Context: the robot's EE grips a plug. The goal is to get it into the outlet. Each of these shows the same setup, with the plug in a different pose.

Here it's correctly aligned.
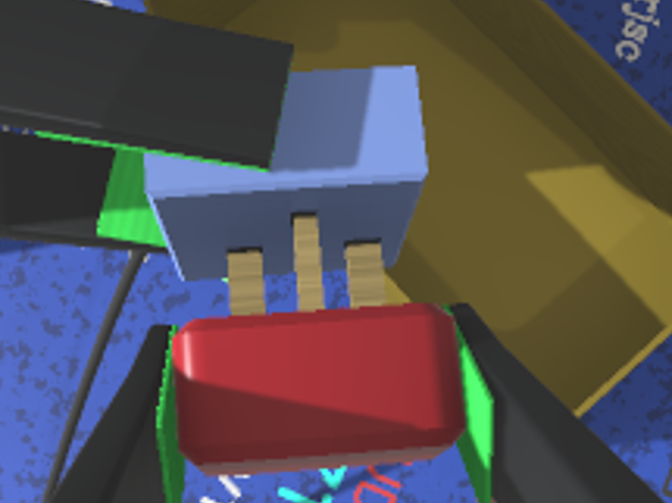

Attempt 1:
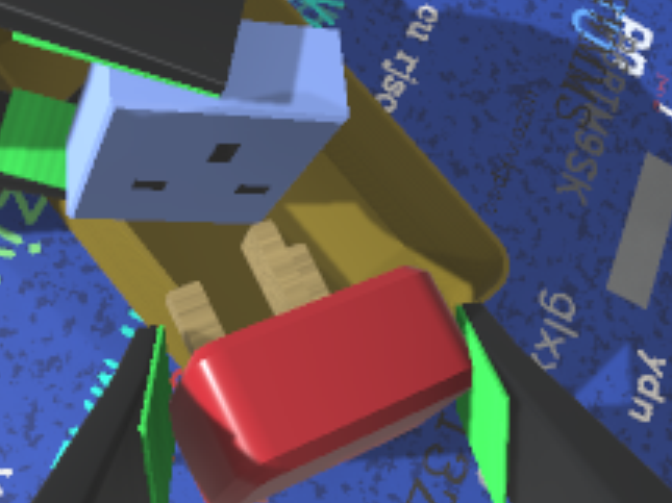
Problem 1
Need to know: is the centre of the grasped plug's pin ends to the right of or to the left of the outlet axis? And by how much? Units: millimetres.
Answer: 4.9 mm right

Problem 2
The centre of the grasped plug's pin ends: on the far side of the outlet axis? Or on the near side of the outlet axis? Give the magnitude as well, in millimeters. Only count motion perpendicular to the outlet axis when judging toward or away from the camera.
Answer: 15.5 mm to the near side

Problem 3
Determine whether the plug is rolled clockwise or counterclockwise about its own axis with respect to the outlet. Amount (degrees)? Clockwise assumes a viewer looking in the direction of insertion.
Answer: 3° counterclockwise

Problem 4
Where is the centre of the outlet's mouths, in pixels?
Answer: (213, 168)

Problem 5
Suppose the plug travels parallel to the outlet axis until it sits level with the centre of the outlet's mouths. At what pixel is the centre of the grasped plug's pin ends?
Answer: (236, 133)

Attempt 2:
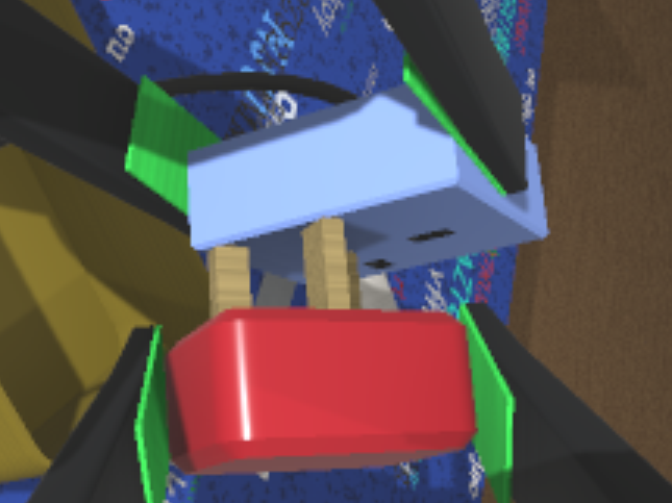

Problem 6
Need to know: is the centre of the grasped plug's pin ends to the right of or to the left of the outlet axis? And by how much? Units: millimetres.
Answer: 16.6 mm left

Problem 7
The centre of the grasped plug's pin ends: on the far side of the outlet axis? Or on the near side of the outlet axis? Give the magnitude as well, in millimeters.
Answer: 15.4 mm to the near side

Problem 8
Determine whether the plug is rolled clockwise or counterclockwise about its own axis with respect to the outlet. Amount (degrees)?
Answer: 34° counterclockwise

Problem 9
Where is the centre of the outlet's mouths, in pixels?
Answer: (395, 244)

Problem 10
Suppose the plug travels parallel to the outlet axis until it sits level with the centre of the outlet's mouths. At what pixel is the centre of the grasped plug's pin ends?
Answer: (303, 228)

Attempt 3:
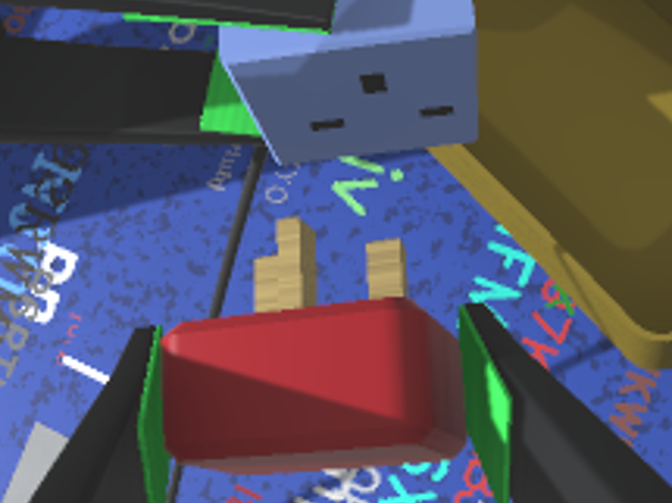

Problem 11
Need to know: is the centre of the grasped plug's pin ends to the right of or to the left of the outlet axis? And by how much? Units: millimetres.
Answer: 14.3 mm left

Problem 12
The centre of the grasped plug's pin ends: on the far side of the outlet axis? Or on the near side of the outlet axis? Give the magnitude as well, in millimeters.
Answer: 6.1 mm to the near side

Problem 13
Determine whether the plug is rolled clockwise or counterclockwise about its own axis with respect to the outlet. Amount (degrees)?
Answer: 11° counterclockwise

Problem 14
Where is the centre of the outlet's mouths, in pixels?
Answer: (377, 99)

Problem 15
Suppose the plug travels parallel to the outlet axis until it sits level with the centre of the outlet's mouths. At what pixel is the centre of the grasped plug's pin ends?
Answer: (300, 93)

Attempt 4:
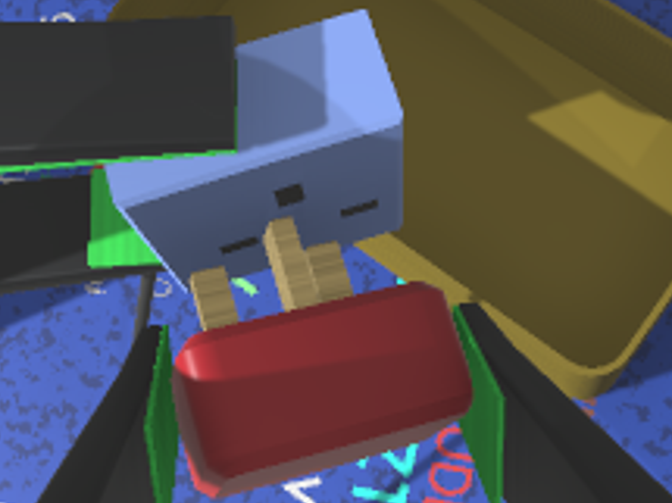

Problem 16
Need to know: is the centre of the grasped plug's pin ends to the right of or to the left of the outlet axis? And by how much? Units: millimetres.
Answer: 5.4 mm left

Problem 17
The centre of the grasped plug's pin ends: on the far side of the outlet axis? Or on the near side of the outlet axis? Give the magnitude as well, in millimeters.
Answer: 12.0 mm to the far side

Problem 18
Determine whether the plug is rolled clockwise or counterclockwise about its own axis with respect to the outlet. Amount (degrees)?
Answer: 15° clockwise

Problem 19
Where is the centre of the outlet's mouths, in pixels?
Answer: (294, 210)

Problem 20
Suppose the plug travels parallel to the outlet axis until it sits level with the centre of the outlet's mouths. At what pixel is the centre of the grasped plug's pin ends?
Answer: (270, 240)

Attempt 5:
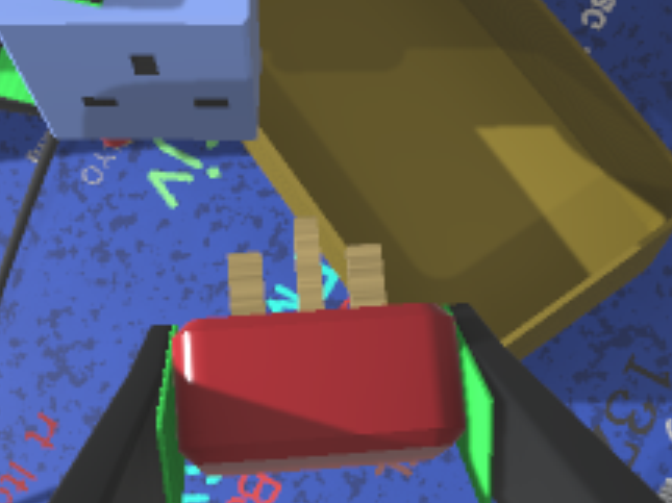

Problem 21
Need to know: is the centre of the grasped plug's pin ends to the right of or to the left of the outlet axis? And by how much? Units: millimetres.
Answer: 29.6 mm right

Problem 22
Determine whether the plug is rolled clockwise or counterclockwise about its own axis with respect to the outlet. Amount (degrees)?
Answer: 0°

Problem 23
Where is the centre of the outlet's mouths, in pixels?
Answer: (149, 82)

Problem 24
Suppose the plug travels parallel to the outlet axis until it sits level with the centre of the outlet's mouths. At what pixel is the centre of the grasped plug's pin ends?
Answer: (308, 84)

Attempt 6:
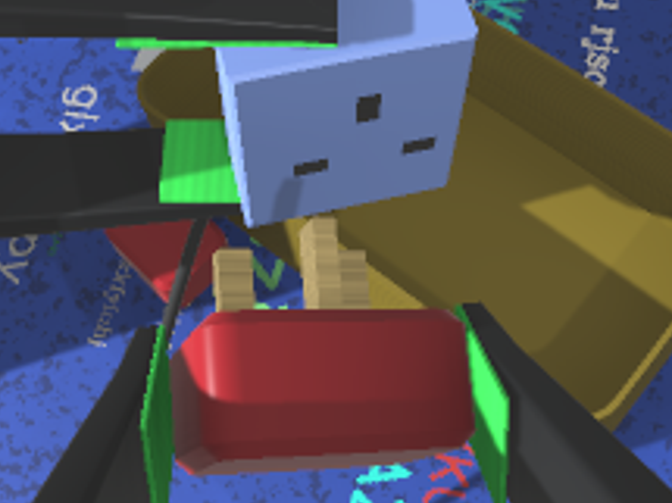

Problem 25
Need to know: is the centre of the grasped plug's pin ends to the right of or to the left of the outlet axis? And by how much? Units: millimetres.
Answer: 16.3 mm left

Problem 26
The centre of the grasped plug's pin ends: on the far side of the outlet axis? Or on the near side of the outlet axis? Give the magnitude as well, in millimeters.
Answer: 4.7 mm to the near side

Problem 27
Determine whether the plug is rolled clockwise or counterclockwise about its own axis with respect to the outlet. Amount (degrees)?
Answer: 16° clockwise

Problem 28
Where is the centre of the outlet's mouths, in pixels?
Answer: (367, 130)

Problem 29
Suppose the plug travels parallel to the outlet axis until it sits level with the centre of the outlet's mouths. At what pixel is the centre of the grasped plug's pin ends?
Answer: (279, 141)

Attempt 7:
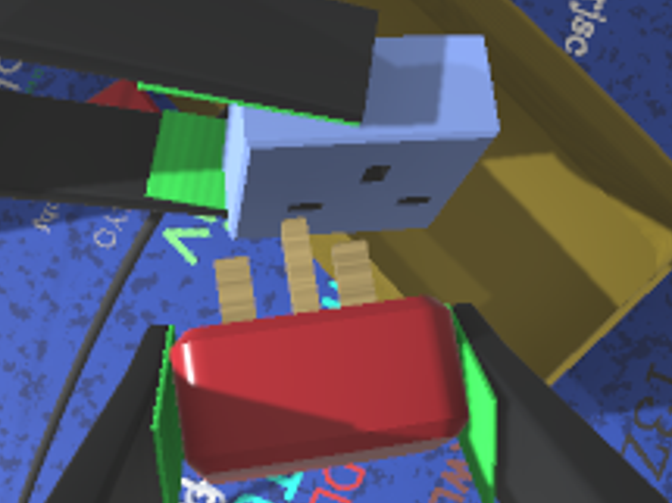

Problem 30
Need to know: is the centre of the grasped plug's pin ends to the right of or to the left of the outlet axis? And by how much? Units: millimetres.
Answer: 15.0 mm left

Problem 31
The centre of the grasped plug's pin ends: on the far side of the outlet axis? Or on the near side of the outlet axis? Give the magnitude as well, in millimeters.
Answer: 12.2 mm to the near side

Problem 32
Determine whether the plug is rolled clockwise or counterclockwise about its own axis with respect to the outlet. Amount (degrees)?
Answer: 4° counterclockwise

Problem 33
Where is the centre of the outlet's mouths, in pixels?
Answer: (368, 187)

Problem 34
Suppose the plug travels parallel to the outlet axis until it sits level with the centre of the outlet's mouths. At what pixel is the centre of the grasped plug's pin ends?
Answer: (285, 175)
